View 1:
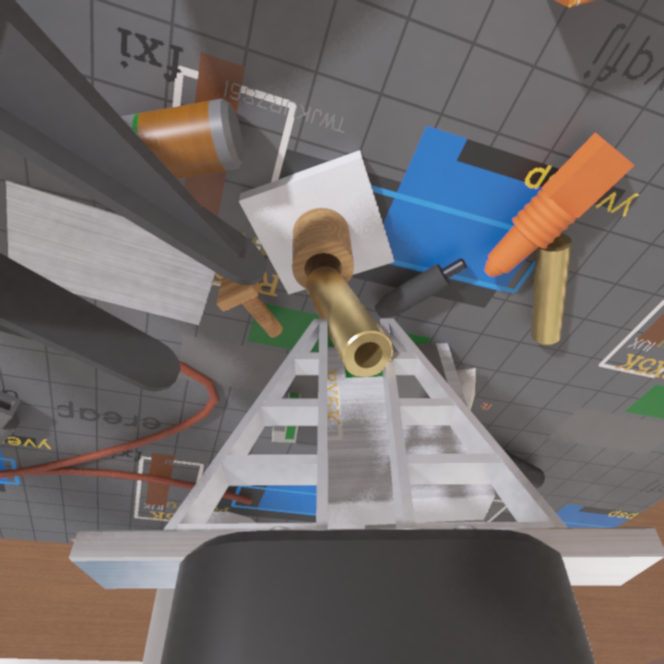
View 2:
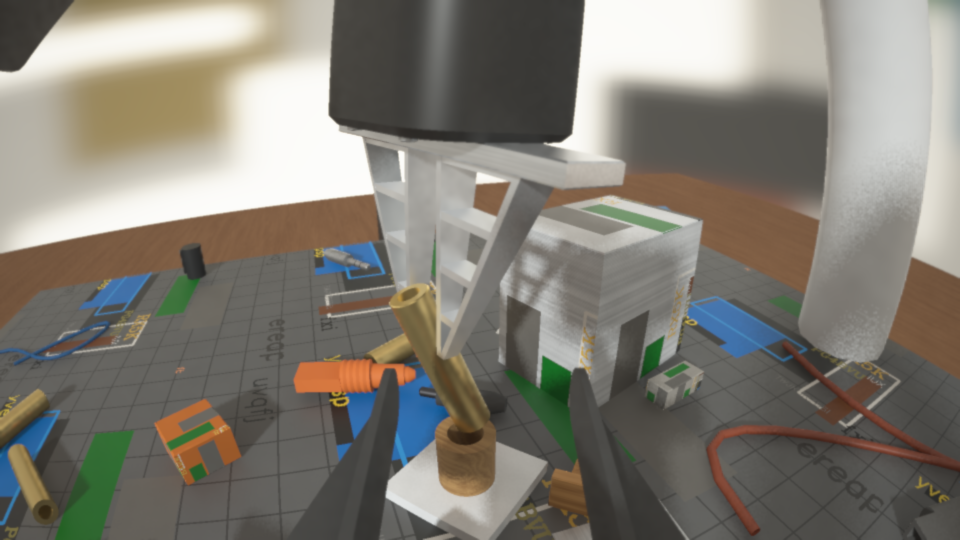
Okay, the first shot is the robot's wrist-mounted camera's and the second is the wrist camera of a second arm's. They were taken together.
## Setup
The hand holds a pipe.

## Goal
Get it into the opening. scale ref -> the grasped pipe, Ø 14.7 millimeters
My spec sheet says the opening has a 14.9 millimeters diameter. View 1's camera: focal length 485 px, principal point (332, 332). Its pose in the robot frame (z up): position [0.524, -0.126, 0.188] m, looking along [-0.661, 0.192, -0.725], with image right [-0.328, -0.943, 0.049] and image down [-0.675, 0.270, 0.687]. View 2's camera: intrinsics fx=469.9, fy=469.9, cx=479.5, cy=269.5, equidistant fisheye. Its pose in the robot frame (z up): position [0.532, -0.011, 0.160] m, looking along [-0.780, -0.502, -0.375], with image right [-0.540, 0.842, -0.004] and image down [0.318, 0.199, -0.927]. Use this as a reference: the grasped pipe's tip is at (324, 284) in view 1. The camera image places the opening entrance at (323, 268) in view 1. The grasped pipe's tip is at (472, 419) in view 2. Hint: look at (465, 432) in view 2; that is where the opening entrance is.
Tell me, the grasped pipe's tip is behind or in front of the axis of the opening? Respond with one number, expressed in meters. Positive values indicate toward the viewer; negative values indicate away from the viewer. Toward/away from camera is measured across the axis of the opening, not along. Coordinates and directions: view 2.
-0.002
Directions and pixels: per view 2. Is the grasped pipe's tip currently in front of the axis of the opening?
No
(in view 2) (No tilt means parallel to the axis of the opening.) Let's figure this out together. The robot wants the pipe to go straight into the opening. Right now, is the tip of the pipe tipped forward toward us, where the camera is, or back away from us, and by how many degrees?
Back away from us, 2.4 degrees.
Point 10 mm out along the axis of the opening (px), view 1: (324, 284)
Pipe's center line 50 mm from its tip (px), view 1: (358, 339)
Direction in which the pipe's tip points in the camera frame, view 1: [-0.22, -0.42, 0.88]
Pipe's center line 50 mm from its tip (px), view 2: (420, 319)
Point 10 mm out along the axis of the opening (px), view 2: (464, 413)
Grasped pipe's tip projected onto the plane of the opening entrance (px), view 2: (472, 428)
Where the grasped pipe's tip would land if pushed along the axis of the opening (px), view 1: (323, 276)
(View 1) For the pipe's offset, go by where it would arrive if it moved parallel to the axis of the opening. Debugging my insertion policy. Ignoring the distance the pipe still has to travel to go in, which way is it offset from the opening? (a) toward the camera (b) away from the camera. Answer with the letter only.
b
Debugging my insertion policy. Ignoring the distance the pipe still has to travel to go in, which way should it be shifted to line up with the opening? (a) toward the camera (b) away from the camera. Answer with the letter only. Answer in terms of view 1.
a
